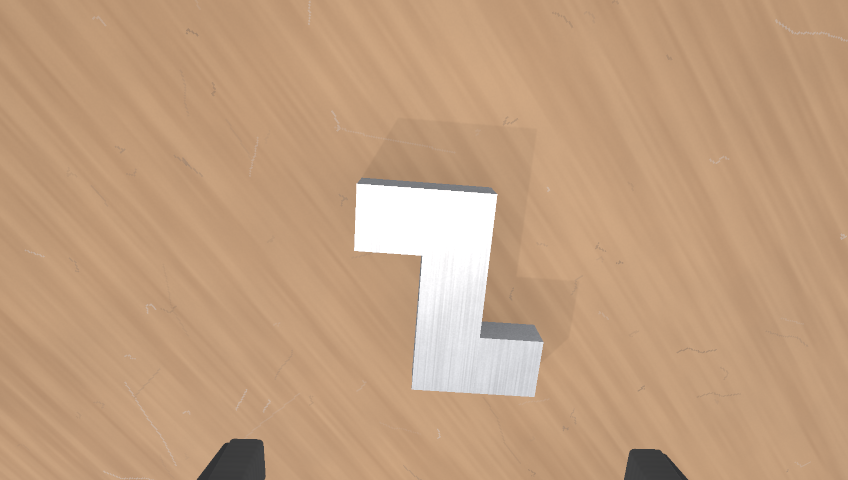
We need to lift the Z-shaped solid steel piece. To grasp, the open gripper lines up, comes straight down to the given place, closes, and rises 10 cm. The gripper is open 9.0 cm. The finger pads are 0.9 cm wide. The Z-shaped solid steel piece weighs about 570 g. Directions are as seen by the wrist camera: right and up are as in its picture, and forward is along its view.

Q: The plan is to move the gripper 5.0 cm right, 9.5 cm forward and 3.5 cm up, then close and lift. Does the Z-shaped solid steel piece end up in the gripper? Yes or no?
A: No

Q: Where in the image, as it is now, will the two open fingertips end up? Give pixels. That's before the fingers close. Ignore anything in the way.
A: [447, 282] and [642, 289]

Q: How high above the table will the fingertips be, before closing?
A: 0.6 cm

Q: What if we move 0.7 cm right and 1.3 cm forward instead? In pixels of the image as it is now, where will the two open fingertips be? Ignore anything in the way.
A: [305, 436] and [628, 444]
